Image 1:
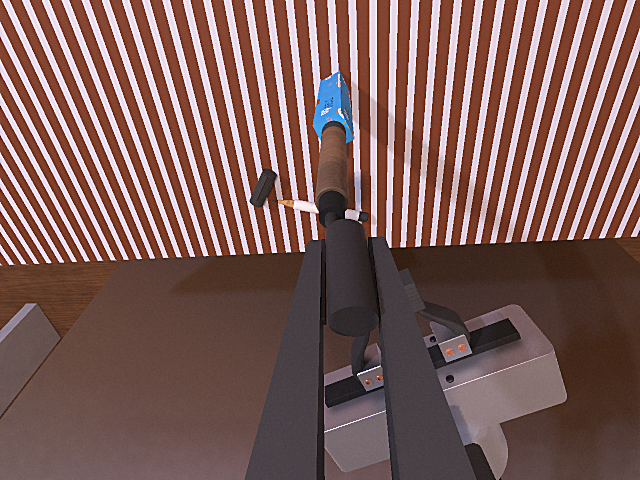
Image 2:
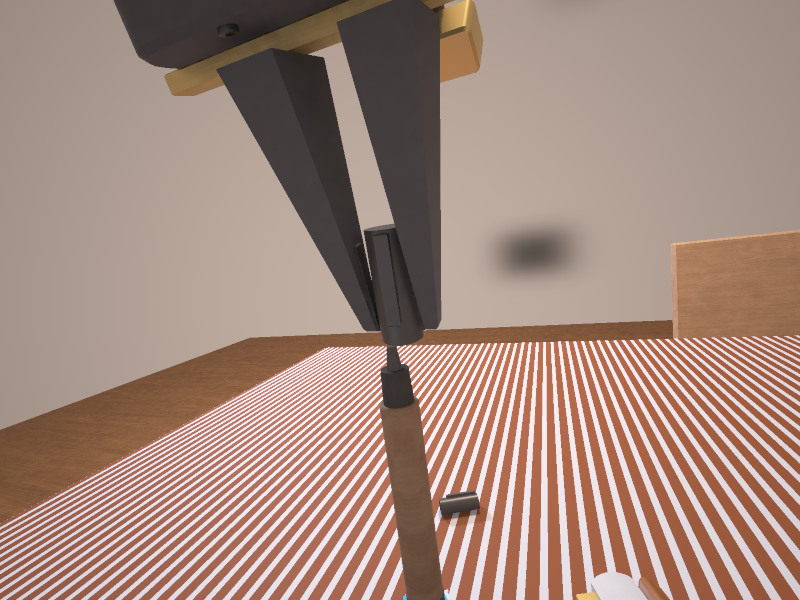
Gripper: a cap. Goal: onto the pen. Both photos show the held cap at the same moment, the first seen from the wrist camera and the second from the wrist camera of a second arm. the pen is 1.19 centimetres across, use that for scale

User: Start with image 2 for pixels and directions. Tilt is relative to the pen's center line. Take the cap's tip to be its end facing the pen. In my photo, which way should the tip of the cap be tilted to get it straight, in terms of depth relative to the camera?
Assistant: Toward the camera

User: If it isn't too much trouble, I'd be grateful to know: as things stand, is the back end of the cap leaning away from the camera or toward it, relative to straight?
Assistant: Toward

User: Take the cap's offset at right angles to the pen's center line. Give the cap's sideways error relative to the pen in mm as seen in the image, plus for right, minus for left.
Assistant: +4.8 mm

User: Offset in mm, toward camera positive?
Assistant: 2.2 mm

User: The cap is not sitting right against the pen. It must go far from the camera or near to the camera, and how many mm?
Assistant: Far from the camera, by 2.2 mm.
